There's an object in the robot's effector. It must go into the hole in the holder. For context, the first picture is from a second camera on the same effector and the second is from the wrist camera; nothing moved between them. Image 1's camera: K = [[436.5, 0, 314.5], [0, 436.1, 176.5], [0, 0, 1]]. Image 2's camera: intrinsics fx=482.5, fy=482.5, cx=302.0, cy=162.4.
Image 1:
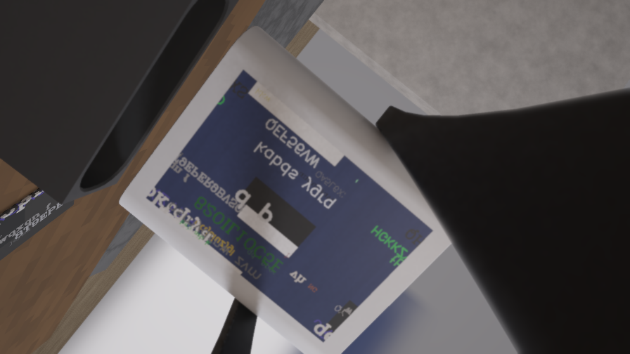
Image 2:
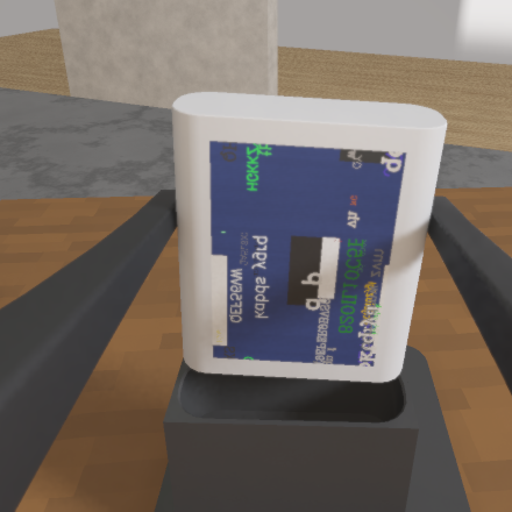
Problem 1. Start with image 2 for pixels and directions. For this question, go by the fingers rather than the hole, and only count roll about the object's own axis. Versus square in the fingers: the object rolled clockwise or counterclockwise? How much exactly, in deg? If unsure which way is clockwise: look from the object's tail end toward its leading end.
0°

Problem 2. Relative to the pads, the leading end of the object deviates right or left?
Left
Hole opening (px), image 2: [292, 386]

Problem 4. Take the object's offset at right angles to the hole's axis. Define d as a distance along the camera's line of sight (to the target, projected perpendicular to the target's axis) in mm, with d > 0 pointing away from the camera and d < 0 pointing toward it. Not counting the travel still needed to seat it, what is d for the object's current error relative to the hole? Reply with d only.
3
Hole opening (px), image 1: [155, 96]
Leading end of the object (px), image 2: [293, 351]

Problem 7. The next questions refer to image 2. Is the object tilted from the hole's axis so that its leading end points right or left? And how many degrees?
Left, 2°
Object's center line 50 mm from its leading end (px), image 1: [347, 250]
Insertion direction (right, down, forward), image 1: [-0.79, -0.62, -0.04]
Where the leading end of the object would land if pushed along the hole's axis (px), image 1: [160, 96]
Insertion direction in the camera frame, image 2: [-0.02, 0.92, 0.40]

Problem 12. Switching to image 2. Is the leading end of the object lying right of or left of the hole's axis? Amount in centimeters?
0.0 cm
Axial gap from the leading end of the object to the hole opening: 0.9 cm

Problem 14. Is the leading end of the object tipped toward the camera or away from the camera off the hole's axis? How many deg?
Toward, 1°
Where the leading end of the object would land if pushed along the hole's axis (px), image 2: [292, 376]
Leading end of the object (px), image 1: [189, 118]
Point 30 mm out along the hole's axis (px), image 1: [256, 175]
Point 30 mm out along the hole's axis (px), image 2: [294, 290]

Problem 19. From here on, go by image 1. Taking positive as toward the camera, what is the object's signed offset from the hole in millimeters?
-3 mm
